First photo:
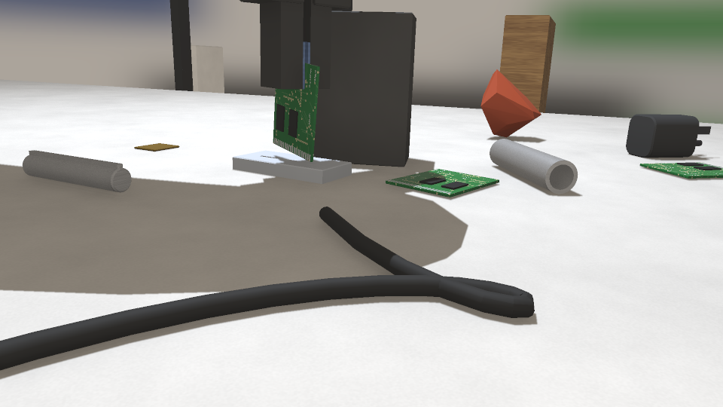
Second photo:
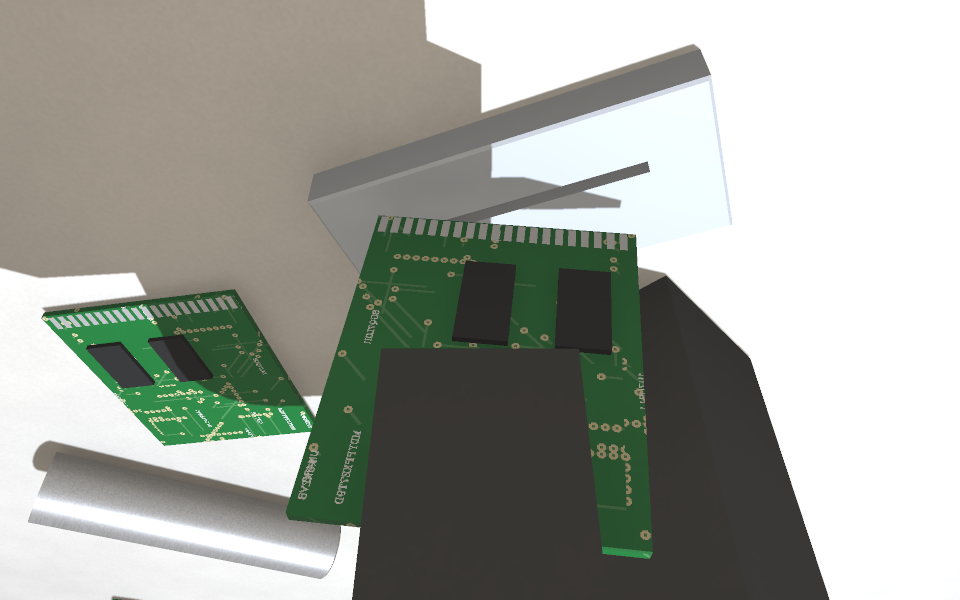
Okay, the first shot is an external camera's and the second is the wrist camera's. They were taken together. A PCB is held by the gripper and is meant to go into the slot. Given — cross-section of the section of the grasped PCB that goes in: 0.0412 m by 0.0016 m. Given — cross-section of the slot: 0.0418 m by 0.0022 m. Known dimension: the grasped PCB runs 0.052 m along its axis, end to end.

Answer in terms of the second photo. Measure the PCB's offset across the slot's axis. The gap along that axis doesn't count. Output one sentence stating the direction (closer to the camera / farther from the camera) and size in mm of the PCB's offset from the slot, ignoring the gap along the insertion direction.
The PCB is 1 mm farther from the camera.
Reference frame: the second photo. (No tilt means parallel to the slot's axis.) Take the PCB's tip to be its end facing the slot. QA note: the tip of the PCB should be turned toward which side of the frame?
Left
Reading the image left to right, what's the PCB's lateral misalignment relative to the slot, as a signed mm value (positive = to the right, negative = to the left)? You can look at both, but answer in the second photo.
-3 mm
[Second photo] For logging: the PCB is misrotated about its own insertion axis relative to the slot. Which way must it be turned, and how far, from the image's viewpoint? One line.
counterclockwise 20 degrees
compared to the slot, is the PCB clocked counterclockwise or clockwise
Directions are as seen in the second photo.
clockwise
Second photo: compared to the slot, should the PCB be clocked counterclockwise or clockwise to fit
counterclockwise
